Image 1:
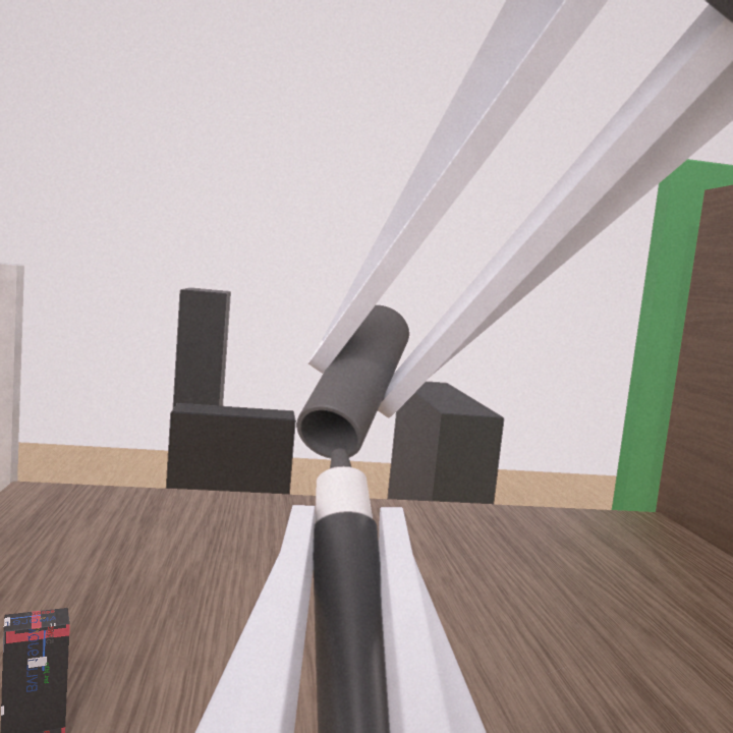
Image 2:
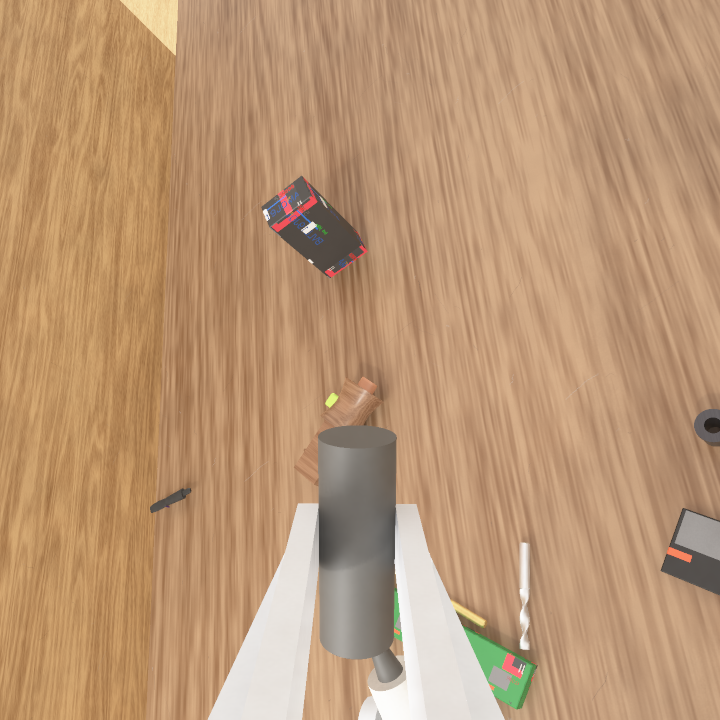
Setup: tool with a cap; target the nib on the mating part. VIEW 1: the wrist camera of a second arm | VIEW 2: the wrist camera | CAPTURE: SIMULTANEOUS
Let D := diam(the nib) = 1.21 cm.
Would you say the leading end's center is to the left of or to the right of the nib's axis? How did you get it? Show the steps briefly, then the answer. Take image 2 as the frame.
Leading end at [356, 637], nib at [376, 644]
Gap along the axis ≈ 3.9 mm
Pushed straight on, it lands at [363, 652]
Its miss has a component of 15.0 px left
Scale that way ≈ 4.67 px/mm
Offset = 15.0 / 4.67 = 3.2 mm
Answer: left
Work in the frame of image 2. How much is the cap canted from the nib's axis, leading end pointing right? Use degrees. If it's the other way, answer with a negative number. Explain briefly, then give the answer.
Leading end at [356, 637]
30 mm back along its center line: [357, 507]
If it were straight, that would be at [298, 518]
The difference has a component of 57.3 px right
At about 4.85 px/mm, that's 57.3 / 4.85 = 11.8 mm
Its back end leans asin(11.8 / 30) = 23° that way, so its leading end points left
Answer: -23
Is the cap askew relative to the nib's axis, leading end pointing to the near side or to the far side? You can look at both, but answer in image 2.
far side
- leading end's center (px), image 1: [328, 433]
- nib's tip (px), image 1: [339, 453]
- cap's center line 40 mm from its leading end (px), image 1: [376, 340]
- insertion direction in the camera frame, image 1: [0.08, 0.74, -0.66]
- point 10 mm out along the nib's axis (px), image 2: [358, 606]
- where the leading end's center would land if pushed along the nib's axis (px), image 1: [329, 447]
